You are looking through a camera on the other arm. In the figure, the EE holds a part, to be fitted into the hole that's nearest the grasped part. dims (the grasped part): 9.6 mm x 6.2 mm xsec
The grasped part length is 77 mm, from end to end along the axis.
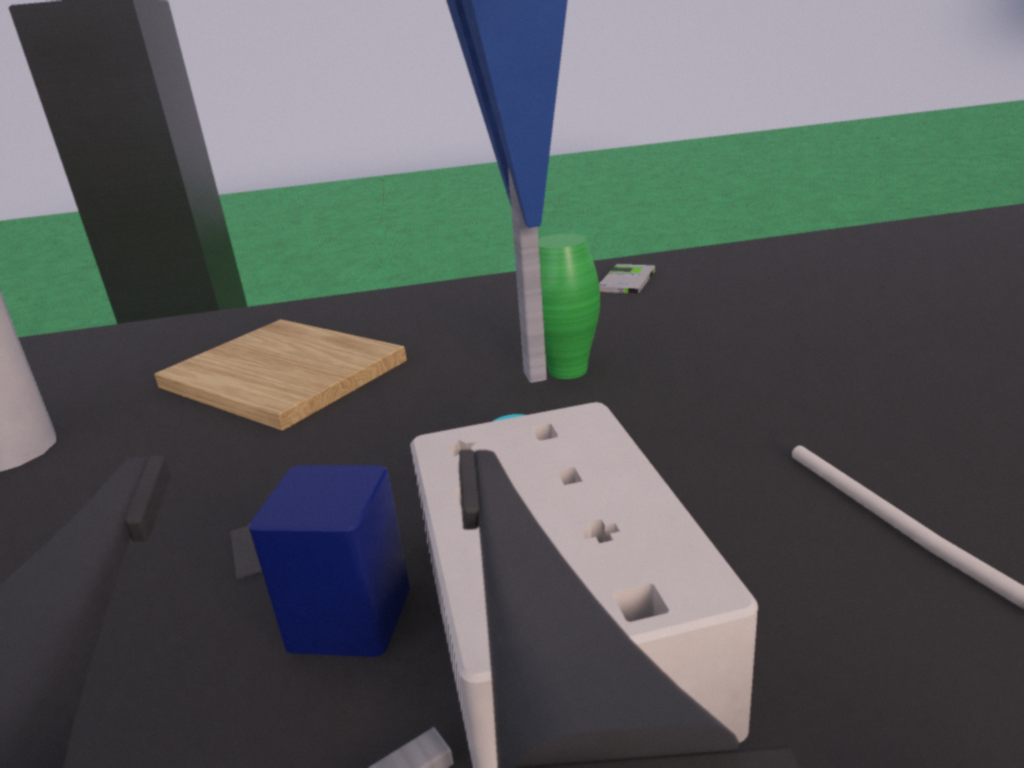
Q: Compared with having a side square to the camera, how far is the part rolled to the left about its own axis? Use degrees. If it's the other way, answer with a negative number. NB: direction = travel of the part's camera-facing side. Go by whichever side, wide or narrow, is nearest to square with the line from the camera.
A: -14
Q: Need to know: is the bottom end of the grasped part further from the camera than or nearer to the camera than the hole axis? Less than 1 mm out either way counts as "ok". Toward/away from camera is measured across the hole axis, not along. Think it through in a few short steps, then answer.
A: Lower end at [535, 374], hole at [544, 431]
Gap along the axis ≈ 18.4 mm
Pushed straight in, it lands at [538, 420]
Its miss has a component of 11.6 px further from the camera
Scale that way ≈ 1.38 px/mm
Offset = 11.6 / 1.38 = 8.4 mm
=> Further
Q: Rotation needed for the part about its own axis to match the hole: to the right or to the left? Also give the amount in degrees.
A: Left, 1°
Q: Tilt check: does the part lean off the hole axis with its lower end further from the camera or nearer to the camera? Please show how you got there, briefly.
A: If it were straight, the part would be seen about 65° from end-on
It's seen about 61° from end-on
Its top leans 65 - 61 = 4° nearer to the camera, so its lower end points further from the camera
=> Further
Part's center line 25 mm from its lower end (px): [530, 309]
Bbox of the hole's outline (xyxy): [530, 422, 559, 441]
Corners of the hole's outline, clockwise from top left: [530, 426], [550, 422], [559, 437], [538, 441]
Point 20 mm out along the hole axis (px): [540, 380]
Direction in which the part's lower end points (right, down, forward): [0.08, 0.87, 0.49]
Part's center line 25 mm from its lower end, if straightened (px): [529, 308]
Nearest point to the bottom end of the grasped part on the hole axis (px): [540, 385]
